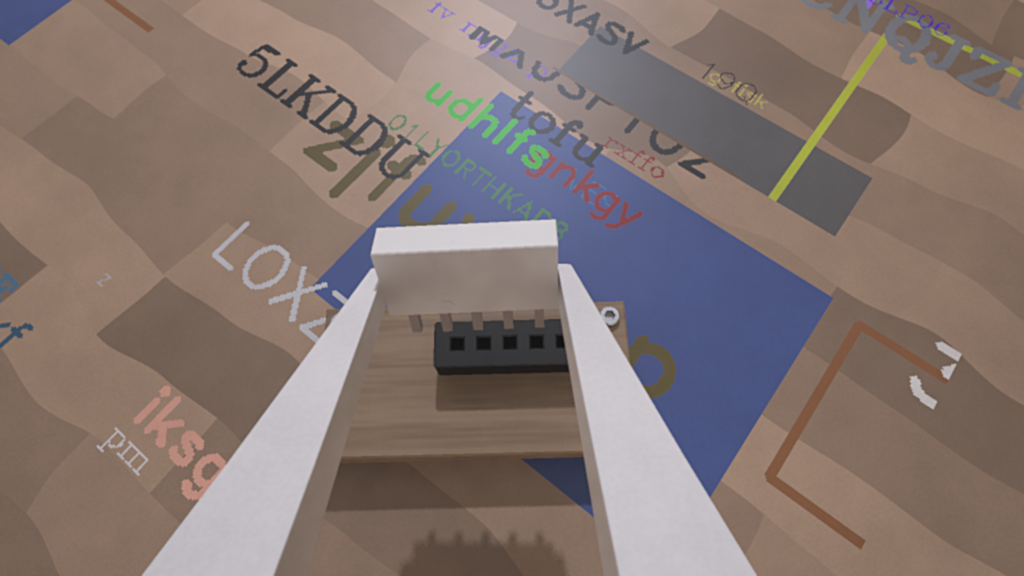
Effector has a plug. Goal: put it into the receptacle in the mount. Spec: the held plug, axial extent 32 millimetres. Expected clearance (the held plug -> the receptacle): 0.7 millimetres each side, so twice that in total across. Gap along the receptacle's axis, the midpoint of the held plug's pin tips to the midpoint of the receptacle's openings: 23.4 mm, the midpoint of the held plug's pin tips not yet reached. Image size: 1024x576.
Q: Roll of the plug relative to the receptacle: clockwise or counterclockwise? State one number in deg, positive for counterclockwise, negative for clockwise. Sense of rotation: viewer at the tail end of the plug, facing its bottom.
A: 0.0
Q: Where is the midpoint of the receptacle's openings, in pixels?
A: [510, 342]
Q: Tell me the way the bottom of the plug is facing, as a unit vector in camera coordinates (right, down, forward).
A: [0.06, 0.68, 0.73]
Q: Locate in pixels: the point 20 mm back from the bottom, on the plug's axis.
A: [470, 272]
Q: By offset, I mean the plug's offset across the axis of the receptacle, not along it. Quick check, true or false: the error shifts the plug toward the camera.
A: True
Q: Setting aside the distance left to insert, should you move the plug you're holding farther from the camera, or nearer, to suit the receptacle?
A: Farther
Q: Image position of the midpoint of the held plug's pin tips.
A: [478, 326]
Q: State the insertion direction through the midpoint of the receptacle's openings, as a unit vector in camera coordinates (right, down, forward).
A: [0.01, 0.37, 0.93]
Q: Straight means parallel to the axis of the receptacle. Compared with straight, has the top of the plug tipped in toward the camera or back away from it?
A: It has tipped 21.8 degrees back away from the camera.
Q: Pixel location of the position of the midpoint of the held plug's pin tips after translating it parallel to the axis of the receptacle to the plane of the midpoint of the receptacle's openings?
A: [483, 350]
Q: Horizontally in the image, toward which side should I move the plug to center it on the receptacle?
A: The right.
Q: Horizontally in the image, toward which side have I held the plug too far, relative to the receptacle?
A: The left.
